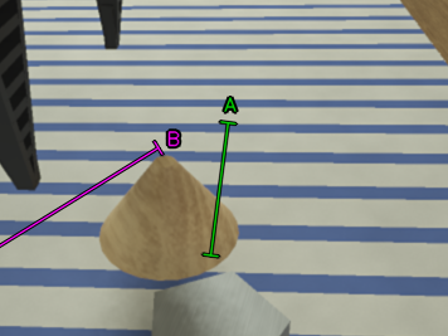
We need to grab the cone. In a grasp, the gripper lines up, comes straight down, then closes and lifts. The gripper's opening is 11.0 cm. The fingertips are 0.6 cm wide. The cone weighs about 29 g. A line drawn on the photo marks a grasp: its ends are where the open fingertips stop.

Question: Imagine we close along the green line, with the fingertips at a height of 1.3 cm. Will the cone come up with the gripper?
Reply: No.
